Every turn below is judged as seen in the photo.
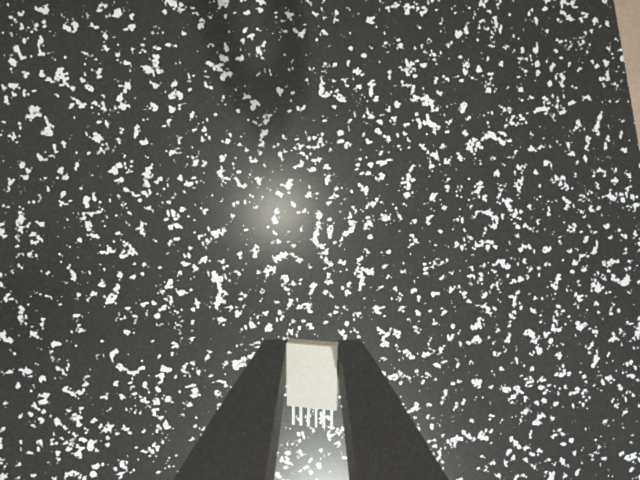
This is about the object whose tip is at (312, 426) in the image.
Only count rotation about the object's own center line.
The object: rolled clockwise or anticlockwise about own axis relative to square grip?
clockwise
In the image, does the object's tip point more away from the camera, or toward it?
away
